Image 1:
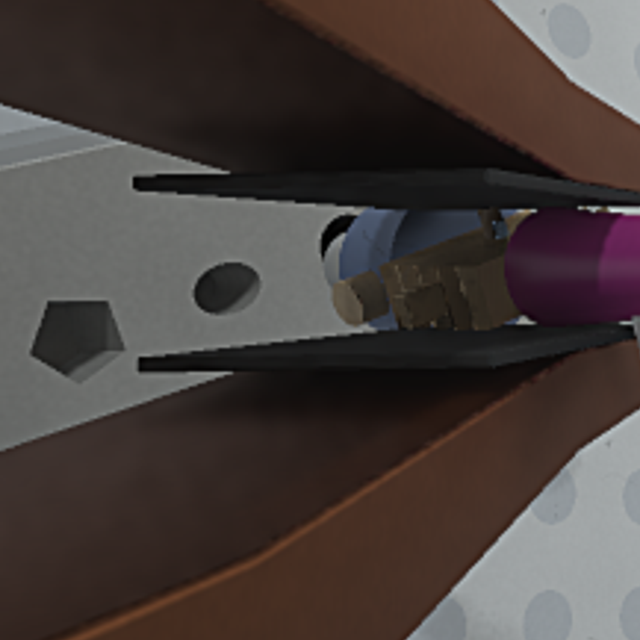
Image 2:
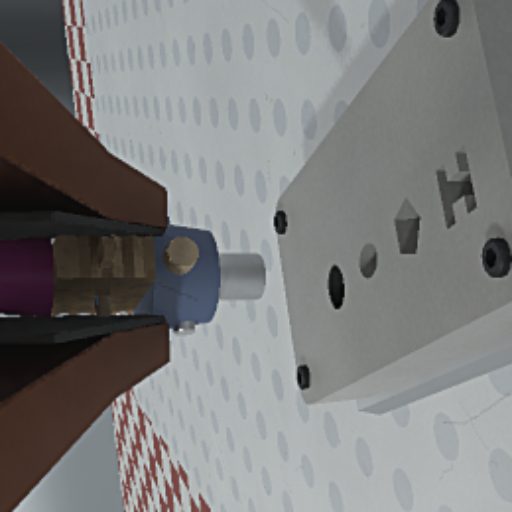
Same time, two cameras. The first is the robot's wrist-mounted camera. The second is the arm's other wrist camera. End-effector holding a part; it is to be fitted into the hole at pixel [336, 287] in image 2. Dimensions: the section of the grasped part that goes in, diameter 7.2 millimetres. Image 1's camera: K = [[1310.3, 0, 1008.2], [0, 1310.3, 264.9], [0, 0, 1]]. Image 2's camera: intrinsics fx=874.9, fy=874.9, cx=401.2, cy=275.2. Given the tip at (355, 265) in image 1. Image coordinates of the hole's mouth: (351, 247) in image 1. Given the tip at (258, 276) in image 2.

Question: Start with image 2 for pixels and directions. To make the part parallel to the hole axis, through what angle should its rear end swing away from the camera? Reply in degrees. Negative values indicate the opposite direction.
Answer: 3
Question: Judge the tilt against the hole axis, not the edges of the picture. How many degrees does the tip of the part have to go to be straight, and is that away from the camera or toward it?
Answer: 3°, toward the camera
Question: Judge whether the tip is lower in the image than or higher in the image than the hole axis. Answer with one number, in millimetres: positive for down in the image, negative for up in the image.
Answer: -2.6
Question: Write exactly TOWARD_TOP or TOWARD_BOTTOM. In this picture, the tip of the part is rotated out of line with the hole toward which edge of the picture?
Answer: TOWARD_BOTTOM
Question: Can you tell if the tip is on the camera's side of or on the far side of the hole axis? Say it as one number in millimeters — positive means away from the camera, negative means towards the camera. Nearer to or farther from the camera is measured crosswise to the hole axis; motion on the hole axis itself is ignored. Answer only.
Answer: -12.4
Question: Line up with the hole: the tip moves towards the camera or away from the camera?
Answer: away
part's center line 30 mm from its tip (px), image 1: (554, 267)
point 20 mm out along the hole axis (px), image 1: (469, 237)
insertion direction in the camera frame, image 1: [-0.89, 0.05, 0.46]
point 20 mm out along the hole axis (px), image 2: (223, 294)
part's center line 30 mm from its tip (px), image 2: (49, 276)
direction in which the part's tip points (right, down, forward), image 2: [0.88, 0.00, 0.48]
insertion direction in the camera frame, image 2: [0.90, -0.06, 0.43]
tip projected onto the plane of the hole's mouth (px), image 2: (362, 270)
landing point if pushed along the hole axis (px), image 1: (250, 273)
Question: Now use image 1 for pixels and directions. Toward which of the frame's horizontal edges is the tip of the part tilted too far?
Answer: Toward the top edge
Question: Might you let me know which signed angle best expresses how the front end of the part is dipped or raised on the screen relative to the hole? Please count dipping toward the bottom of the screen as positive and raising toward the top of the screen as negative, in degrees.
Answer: -3°
